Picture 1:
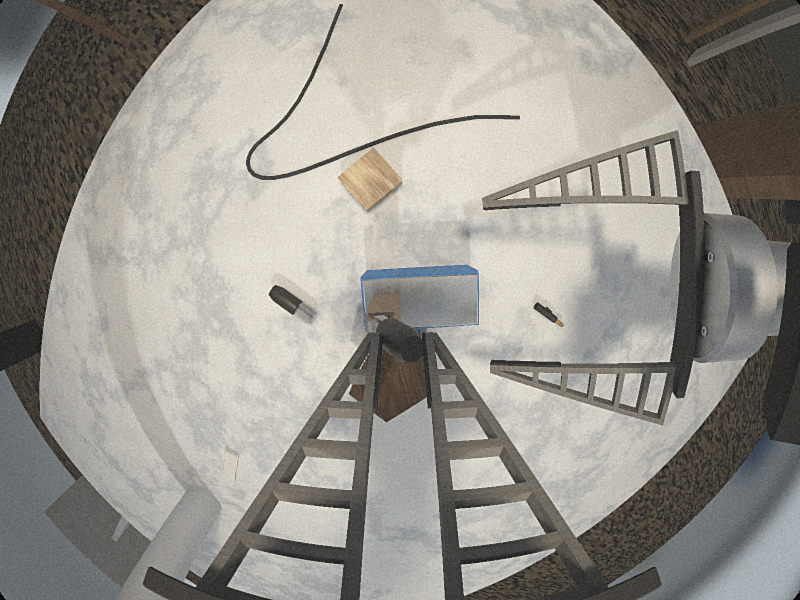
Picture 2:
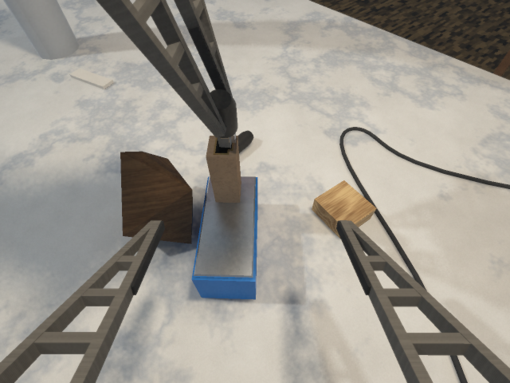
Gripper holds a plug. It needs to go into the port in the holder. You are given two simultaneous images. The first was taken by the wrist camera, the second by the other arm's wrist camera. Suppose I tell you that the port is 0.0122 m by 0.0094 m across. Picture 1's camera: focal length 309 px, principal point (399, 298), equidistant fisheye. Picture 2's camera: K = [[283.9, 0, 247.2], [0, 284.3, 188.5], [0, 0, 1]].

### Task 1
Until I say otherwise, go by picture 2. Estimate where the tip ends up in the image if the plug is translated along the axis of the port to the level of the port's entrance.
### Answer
(226, 143)
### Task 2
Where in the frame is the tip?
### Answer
(226, 138)
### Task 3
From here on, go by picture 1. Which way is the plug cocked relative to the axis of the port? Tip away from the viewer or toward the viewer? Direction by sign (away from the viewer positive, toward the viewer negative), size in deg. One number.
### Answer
+9
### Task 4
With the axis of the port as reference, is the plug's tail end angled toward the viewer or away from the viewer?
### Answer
toward
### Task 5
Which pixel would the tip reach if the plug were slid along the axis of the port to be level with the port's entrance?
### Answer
(379, 323)
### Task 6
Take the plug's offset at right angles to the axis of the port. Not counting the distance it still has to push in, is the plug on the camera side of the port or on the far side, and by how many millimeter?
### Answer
On the camera side, 2 mm.
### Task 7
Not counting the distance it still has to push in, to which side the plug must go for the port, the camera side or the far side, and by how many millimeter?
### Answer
To the far side, 2 mm.
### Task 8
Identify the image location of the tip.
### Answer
(378, 326)
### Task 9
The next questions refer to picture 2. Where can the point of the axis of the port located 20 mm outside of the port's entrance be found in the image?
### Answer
(218, 118)
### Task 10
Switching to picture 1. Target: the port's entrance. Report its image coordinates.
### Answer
(383, 328)
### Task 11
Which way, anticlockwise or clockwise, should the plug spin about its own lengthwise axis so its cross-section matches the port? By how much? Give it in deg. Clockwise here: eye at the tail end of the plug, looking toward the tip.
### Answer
anticlockwise, 3 degrees
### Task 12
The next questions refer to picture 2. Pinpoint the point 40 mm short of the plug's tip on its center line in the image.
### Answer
(219, 101)
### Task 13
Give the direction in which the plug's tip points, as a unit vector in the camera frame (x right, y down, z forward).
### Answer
[0.00, 0.24, 0.97]
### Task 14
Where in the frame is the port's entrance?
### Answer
(222, 145)
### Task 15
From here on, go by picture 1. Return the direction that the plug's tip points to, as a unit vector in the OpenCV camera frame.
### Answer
[-0.38, -0.14, 0.92]
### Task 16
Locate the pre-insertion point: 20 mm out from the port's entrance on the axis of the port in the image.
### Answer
(381, 341)
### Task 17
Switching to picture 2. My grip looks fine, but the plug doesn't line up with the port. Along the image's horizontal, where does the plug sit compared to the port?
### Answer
To the right of it.
